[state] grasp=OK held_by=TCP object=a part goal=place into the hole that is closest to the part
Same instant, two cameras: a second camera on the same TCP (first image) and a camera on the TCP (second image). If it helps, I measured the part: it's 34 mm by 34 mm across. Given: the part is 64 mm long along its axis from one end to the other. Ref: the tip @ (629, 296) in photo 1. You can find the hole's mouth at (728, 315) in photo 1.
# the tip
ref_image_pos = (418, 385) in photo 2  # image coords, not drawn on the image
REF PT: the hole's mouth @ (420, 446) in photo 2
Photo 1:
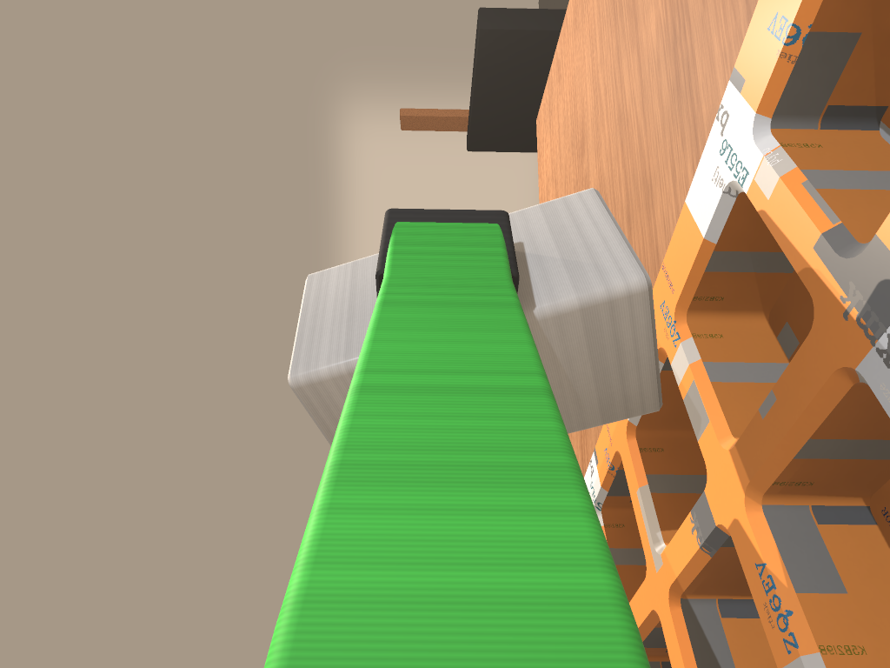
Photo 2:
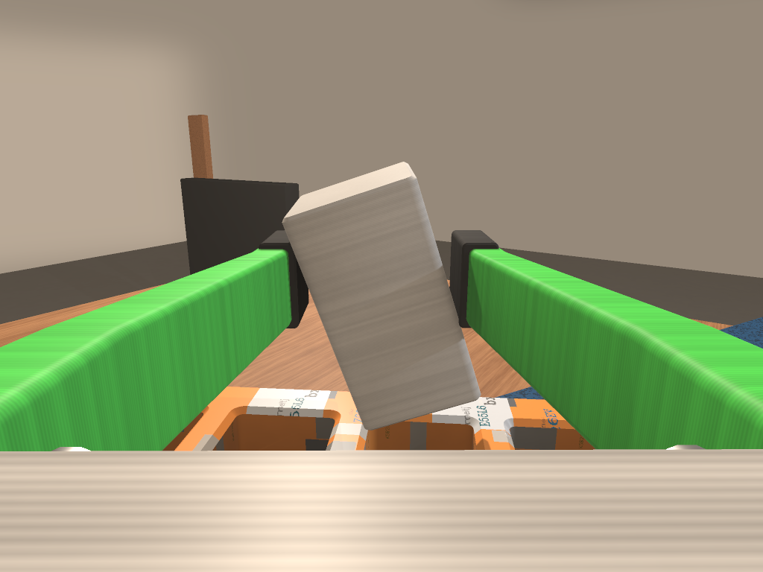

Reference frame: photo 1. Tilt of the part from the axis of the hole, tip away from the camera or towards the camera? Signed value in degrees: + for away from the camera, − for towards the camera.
-8
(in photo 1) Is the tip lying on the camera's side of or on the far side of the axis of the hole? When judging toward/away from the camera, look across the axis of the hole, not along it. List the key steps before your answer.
Photo 1: tip at (629, 296), hole at (728, 315)
Photo 2: tip at (418, 385), hole at (420, 446)
Let g be the gap along the axis, d the offset away from photo 1's camera, and s the offset downward in photo 1
s ≈ -3.5 mm
In photo 1 it looks 17.8 mm out along the axis: 0.9 g + 0.45 d + 0.01 s = 17.8
In photo 2 it looks -1.2 mm across the axis (right is positive): -0.68 d - 0.73 s = -1.2
Solving: g = 17.1 mm, d = 5.5 mm
So: Far side
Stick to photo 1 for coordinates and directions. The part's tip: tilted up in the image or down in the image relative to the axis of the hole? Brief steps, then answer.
Tip at (629, 296)
50 mm back along its center line: (392, 362)
If it were straight, that would be at (377, 292)
The difference has a component of 71.0 px down in the image
At about 4.91 px/mm, that's 71.0 / 4.91 = 14.5 mm
Its back end leans asin(14.5 / 50) = 17° that way, so its tip points up in the image
So: Up
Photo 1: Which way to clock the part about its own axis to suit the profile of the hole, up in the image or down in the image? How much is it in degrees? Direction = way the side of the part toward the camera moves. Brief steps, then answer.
Across its tip, its midline runs from (621, 228) to (636, 352)
Matched to the hole, that would run from (623, 233) to (633, 348)
So it's rolled about 5° up in the image
So: Down, 5 deg
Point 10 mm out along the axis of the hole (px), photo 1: (675, 315)
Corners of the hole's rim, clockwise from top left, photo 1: (731, 186), (810, 313), (725, 444), (675, 317)
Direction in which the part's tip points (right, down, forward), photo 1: [0.95, -0.27, -0.13]
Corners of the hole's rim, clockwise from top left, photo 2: (370, 414), (473, 419), (484, 486), (356, 479)
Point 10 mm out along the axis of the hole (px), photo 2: (421, 417)
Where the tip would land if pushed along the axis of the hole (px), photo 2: (417, 434)
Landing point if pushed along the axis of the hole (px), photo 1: (715, 297)
